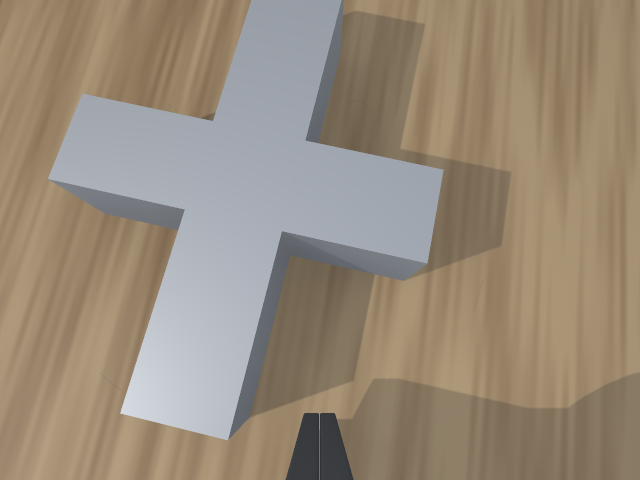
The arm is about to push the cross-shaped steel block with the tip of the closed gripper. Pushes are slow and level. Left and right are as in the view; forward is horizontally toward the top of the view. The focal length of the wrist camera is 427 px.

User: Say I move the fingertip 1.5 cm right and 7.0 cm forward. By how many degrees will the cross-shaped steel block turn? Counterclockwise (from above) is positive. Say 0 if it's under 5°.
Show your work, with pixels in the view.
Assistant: The push goes from [319, 435] to [367, 190].
In the view, it goes mostly up.
The center of mass is at [254, 194].
The push's line passes right of the center of mass.
Pushing up, right of the center of mass, turns it counterclockwise.
Answer: 24

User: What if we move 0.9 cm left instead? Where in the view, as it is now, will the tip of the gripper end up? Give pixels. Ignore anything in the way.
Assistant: [285, 435]

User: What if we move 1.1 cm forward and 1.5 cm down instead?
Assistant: [319, 385]

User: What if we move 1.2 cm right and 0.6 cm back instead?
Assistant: [364, 460]

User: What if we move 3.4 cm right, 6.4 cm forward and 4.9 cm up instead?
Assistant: [497, 129]
